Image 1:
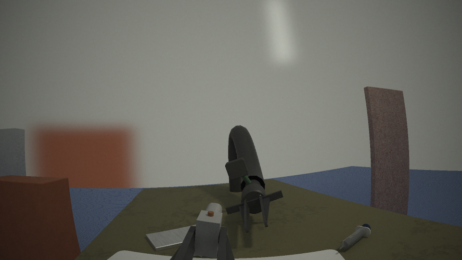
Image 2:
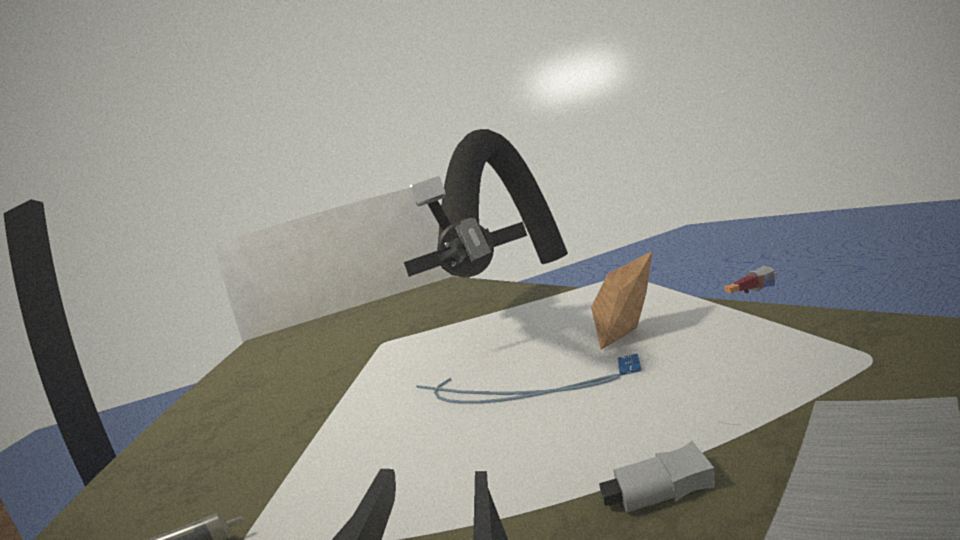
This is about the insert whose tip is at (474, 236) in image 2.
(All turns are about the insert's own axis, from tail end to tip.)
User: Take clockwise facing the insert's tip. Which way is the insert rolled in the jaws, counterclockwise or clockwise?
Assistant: Counterclockwise

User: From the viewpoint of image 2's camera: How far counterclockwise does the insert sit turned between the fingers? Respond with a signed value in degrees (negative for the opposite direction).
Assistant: +6.5

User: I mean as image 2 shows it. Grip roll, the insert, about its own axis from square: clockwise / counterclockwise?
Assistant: Counterclockwise
